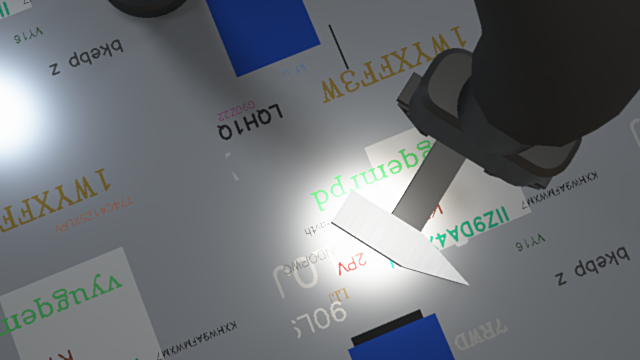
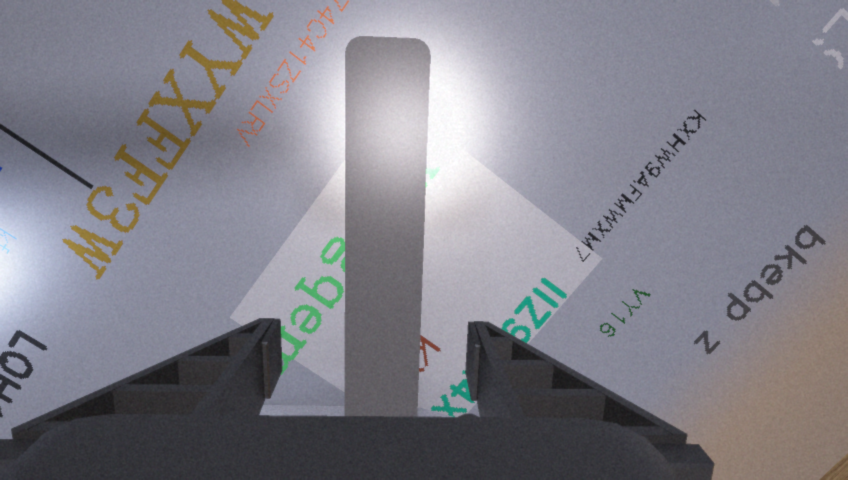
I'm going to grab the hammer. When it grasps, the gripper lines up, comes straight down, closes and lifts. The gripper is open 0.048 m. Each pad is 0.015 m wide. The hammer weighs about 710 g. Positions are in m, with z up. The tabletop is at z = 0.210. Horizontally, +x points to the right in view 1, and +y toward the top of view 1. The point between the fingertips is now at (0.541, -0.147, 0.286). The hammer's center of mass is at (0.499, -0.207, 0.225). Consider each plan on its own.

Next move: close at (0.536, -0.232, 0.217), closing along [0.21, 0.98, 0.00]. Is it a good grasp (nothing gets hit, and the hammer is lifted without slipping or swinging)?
No

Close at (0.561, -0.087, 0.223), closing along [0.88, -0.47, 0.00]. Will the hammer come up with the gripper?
No

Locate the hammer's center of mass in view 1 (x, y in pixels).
(395, 231)

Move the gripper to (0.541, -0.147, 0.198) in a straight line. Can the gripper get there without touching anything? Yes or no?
No
